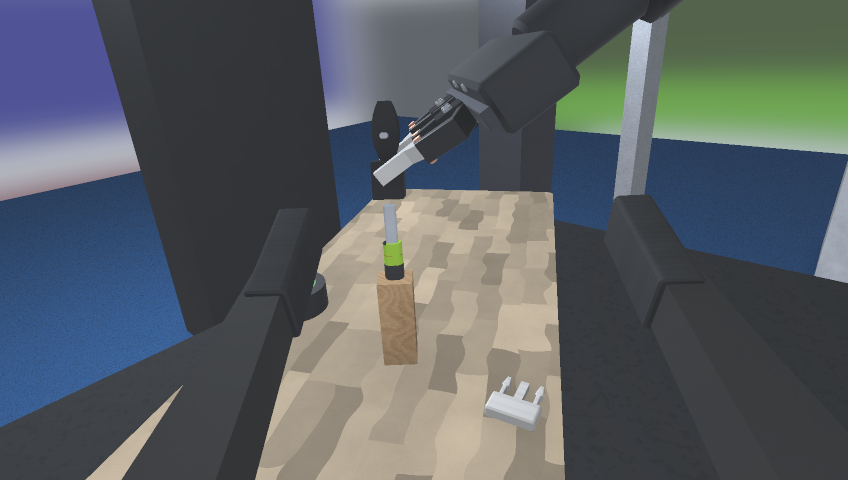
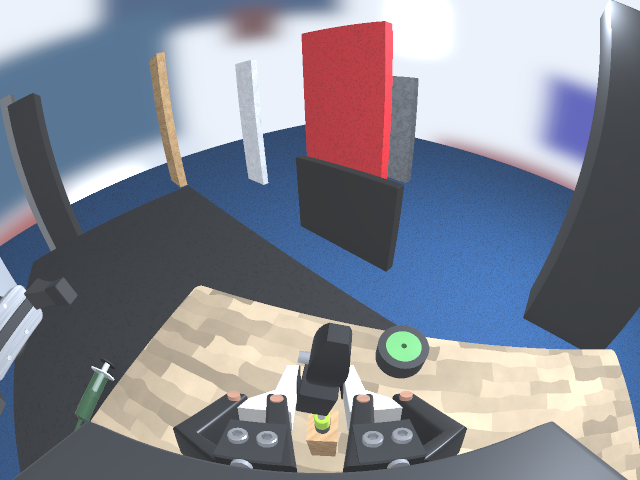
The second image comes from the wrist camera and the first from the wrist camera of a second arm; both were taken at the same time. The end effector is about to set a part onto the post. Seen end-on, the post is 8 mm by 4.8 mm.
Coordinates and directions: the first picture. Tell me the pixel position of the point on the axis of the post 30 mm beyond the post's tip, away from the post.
(385, 158)
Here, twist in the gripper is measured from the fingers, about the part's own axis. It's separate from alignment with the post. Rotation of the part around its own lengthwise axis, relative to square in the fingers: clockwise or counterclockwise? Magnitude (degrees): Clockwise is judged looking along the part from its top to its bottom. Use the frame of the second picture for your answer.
Clockwise, 8°
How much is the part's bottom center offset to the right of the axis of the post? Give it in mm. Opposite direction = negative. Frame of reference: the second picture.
-3.0
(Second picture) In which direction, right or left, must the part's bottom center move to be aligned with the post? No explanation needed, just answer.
Right
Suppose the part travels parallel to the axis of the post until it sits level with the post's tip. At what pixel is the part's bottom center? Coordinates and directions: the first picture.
(390, 206)
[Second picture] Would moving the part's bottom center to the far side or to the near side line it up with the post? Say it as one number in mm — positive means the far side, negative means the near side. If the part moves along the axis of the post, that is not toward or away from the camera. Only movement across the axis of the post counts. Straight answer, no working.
0.5
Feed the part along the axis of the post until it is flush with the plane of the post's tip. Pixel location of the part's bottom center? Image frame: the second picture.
(314, 400)
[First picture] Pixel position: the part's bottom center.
(389, 197)
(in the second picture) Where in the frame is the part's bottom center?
(314, 396)
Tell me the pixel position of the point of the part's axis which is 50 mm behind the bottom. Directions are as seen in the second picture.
(334, 345)
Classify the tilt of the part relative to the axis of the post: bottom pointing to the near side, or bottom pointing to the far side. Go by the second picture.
Far side
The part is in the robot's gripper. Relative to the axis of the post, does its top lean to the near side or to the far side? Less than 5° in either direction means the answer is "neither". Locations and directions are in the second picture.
neither
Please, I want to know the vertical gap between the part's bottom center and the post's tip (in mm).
5.8 mm
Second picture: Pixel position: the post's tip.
(320, 399)
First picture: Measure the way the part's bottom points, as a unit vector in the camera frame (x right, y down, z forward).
[0.04, 0.98, 0.21]
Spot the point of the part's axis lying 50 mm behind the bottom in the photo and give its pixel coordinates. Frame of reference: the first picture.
(385, 114)
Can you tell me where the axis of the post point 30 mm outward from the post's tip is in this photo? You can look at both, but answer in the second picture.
(318, 373)
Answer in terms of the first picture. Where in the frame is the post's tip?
(389, 205)
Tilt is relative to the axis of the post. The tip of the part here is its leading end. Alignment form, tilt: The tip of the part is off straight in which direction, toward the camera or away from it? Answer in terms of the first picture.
The tip is off straight by 10° toward the camera.
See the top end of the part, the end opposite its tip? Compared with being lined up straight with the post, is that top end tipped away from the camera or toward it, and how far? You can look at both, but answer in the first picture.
Away from the camera, 10 degrees.
